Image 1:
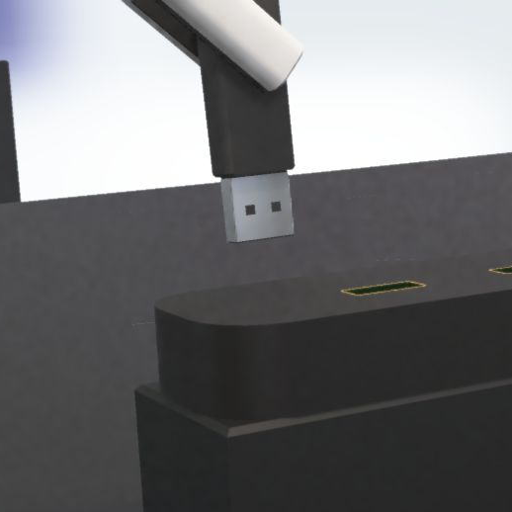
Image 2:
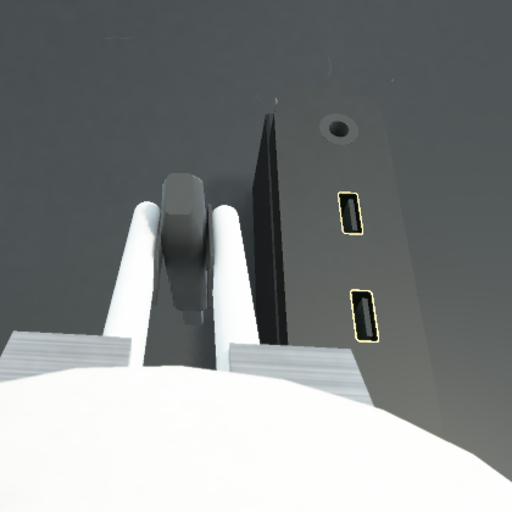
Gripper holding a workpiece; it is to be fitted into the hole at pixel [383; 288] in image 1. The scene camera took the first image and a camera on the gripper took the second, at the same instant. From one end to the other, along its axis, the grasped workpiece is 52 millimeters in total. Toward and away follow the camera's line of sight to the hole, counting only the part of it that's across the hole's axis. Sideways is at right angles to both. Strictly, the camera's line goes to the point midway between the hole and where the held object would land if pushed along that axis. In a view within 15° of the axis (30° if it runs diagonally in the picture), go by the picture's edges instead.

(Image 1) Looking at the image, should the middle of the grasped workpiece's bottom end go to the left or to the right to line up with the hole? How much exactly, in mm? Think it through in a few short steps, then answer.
Tip at [261, 239], hole at [383, 288]
Gap along the axis ≈ 3.6 mm
Pushed straight in, it lands at [262, 258]
Its miss has a component of 119.6 px to the left
Scale that way ≈ 5.8 px/mm
Offset = 119.6 / 5.8 = 20.6 mm
Final answer: Right, 20.6 mm
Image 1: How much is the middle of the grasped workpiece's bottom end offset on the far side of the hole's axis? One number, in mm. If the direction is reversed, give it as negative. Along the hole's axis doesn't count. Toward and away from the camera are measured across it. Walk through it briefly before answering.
Image 1: tip at [261, 239], hole at [383, 288]
Image 2: tip at [194, 301], hole at [364, 315]
Let g be the gap along the axis, d the offset away from image 1's camera, and s the offset to the right in image 1
s ≈ -20.6 mm
In image 1 it looks 9.8 mm out along the axis: 0.98 g + 0.17 d + 0.01 s = 9.8
In image 2 it looks -35.2 mm across the axis (right is positive): -1.0 d - 0.09 s = -35.2
Solving: g = 3.8 mm, d = 37.1 mm
Final answer: 37.1
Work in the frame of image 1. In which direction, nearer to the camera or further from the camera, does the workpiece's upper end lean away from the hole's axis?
Further
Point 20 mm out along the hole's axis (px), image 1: [379, 161]
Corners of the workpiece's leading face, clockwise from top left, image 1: [226, 242], [283, 235], [295, 235], [237, 243]
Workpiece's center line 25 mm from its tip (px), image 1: [246, 101]
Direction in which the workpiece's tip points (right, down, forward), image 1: [0.10, 0.98, 0.17]
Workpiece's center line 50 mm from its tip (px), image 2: [180, 198]
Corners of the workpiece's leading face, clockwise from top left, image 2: [186, 277], [203, 278], [202, 325], [184, 325]
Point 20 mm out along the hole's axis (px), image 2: [383, 281]
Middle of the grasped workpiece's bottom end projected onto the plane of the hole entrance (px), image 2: [193, 306]
